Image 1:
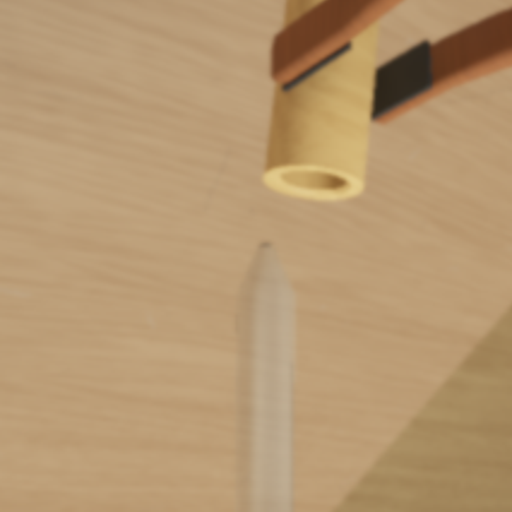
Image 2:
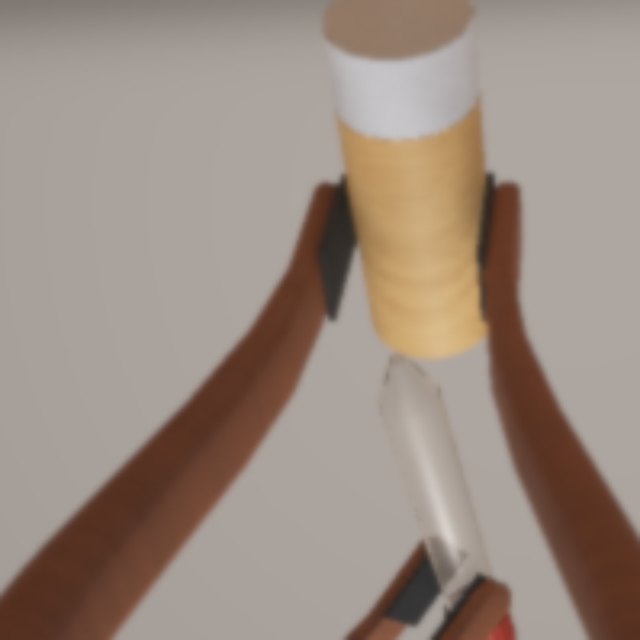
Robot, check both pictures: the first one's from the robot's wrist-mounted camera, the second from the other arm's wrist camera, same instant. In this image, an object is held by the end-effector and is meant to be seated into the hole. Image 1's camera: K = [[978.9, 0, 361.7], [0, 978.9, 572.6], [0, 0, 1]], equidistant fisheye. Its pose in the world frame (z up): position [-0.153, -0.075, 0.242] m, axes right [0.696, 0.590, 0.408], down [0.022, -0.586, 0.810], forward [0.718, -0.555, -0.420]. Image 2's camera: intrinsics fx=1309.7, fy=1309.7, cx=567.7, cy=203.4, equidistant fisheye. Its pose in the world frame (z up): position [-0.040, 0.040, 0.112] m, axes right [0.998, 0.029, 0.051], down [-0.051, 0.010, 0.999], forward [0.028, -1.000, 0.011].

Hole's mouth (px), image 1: (313, 183)
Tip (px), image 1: (266, 244)
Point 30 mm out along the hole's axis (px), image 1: (295, 364)
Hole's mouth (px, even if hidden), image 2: (434, 310)
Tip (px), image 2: (397, 358)
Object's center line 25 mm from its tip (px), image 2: (431, 470)
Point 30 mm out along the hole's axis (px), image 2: (453, 452)
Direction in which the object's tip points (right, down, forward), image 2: [-0.11, -0.75, -0.65]
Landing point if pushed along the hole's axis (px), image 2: (387, 298)
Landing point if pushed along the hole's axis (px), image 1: (274, 175)
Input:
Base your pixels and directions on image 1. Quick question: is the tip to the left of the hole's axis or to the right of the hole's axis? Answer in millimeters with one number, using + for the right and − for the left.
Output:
-6.4
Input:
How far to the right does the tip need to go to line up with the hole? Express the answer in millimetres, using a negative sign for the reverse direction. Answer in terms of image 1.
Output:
6.4
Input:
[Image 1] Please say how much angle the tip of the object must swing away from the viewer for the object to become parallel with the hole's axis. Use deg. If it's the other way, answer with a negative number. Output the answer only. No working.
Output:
2
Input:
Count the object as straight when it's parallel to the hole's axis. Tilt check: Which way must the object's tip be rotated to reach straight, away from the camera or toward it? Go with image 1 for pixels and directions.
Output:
The tip must be rotated 2° away from the camera.
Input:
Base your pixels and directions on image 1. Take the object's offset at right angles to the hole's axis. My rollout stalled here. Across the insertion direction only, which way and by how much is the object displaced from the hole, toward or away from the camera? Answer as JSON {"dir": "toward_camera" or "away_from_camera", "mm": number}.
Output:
{"dir": "toward_camera", "mm": 2.0}
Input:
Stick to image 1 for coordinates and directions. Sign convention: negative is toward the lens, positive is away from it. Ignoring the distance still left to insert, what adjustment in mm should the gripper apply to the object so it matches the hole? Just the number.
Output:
2.0
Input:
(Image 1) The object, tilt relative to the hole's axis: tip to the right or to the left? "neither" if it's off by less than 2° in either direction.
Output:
Left
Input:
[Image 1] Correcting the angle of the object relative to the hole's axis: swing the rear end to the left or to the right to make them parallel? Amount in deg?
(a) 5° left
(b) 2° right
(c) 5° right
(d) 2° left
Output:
a
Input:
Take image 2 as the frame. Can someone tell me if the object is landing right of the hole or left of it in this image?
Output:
It's landing left of it.
